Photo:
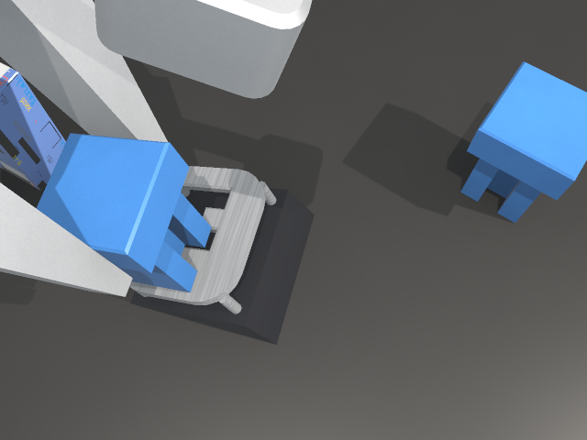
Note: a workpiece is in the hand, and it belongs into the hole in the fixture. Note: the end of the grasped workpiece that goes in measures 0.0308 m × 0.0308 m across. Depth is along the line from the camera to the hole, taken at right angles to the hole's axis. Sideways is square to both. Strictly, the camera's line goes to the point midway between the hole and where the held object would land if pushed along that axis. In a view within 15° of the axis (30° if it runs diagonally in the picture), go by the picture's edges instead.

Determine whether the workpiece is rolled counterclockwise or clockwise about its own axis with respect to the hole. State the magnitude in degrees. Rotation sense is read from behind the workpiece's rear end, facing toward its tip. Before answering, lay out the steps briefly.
Across its tip, its midline runs from [160, 285] to [181, 224]
Matched to the hole, that would run from [159, 285] to [181, 224]
So it's rolled about 1° counterclockwise
Answer: 1° counterclockwise
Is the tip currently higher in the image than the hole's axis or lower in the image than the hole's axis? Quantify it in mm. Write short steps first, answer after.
Tip at [170, 254], hole at [190, 215]
Gap along the axis ≈ 3.2 mm
Pushed straight in, it lands at [174, 257]
Its miss has a component of 42.2 px down in the image
Scale that way ≈ 2.22 px/mm
Offset = 42.2 / 2.22 = 19.0 mm
Answer: 19.0 mm lower
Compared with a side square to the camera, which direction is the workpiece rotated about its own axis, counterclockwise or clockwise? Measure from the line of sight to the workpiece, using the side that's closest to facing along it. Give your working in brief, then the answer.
Across its tip, its midline runs from [160, 285] to [181, 224]
Square to the camera, that would run from [148, 279] to [193, 230]
So it's rolled about 27° counterclockwise
Answer: Counterclockwise
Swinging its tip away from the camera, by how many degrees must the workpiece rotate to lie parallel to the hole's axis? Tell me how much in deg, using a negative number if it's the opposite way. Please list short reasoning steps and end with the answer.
If it were straight, the workpiece would be seen about 40° from end-on
It's seen about 34° from end-on
Its rear end leans 40 - 34 = 6° towards the camera, so its tip points away from the camera
Answer: -6
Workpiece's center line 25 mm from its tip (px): [145, 232]
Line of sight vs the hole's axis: 41°
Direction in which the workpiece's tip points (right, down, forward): [0.25, 0.42, 0.87]
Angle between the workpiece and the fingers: 8°
